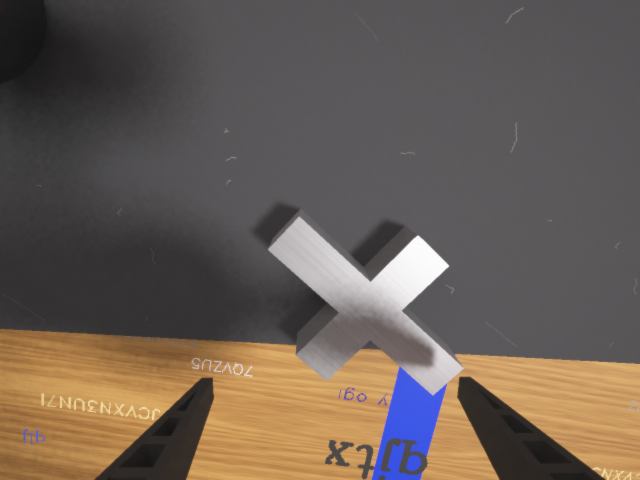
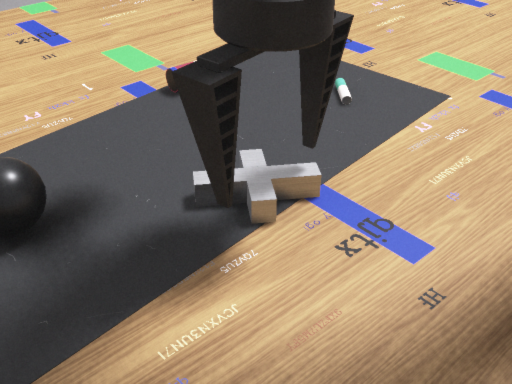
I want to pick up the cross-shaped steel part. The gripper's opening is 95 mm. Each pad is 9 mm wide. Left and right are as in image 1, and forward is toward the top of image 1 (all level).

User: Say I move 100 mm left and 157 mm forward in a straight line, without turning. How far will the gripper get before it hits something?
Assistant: About 129 mm
